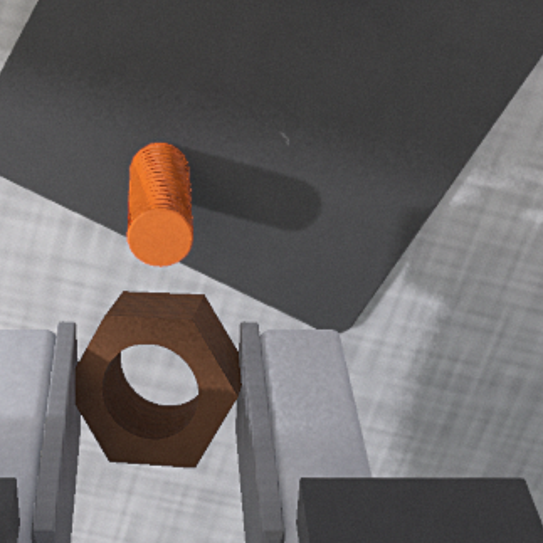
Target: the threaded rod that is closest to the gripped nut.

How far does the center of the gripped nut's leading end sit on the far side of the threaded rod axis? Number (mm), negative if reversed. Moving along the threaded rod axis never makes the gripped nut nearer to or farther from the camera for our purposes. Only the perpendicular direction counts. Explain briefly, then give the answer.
Leading end at (165, 361), threaded rod at (160, 238)
Gap along the axis ≈ 36.0 mm
Pushed straight on, it lands at (163, 213)
Its miss has a component of 25.1 px closer to the camera
Scale that way ≈ 6.16 px/mm
Offset = 25.1 / 6.16 = 4.1 mm
=> -4.1

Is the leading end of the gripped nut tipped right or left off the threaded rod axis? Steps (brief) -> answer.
Leading end at (165, 361)
10 mm back along its center line: (146, 397)
If it were straight, that would be at (166, 418)
The difference has a component of 19.5 px left
At about 9.71 px/mm, that's 19.5 / 9.71 = 2.0 mm
Its tail end leans asin(2.0 / 10) = 12° that way, so its leading end points right
=> right

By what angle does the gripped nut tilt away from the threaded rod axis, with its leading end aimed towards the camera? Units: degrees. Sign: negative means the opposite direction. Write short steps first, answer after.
Leading end at (165, 361)
10 mm back along its center line: (146, 397)
If it were straight, that would be at (166, 418)
The difference has a component of 18.2 px closer to the camera
At about 8.13 px/mm, that's 18.2 / 8.13 = 2.2 mm
Its tail end leans asin(2.2 / 10) = 13° that way, so its leading end points farther from the camera
=> -13

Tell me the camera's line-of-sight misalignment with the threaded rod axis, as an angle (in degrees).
28

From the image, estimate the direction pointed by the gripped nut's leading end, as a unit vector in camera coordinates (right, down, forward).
[0.20, -0.11, 0.97]
